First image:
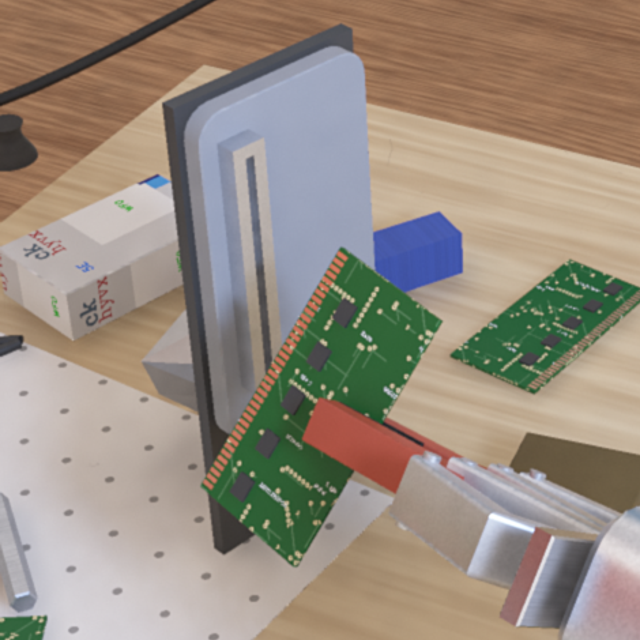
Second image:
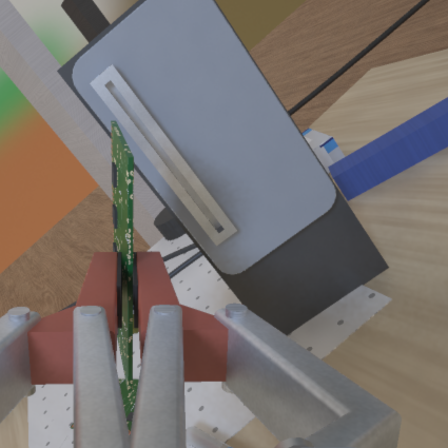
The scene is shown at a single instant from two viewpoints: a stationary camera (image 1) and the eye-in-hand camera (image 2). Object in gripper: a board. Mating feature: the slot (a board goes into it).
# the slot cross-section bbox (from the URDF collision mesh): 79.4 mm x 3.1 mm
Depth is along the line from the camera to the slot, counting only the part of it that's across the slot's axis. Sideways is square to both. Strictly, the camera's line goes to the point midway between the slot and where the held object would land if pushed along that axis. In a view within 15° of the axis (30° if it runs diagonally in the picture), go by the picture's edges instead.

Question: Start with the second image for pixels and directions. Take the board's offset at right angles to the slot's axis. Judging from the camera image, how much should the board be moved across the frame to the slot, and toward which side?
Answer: 23.1 mm toward the right
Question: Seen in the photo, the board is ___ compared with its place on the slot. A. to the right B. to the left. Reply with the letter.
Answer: B
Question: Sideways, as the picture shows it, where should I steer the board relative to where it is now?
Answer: Further right
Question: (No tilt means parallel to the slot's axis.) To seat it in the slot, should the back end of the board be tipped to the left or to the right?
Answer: left
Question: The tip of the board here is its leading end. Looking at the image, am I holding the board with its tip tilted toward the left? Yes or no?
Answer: Yes
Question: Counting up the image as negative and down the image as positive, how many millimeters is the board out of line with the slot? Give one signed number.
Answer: +17.3 mm
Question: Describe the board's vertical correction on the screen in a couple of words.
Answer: Move it up
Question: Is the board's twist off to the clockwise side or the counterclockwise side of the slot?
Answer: clockwise
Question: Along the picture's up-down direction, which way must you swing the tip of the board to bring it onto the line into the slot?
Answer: Downward
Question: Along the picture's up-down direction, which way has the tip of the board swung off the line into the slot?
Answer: Upward
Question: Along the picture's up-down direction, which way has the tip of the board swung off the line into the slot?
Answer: Upward
